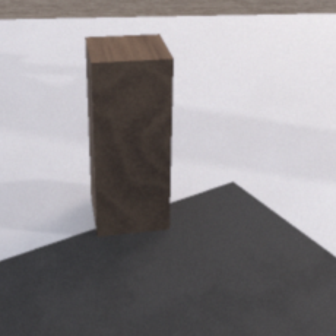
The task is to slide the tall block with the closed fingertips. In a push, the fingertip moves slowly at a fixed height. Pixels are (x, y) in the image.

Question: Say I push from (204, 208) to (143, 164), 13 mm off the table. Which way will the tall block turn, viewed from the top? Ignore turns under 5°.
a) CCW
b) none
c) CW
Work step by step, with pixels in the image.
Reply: In the image, it goes mostly left.
The center of mass is at (128, 135). Projected to the push's height, it's at (128, 186).
The push's line passes above the center of mass.
Pushing left, above the center of mass, turns it counterclockwise.
Answer: a
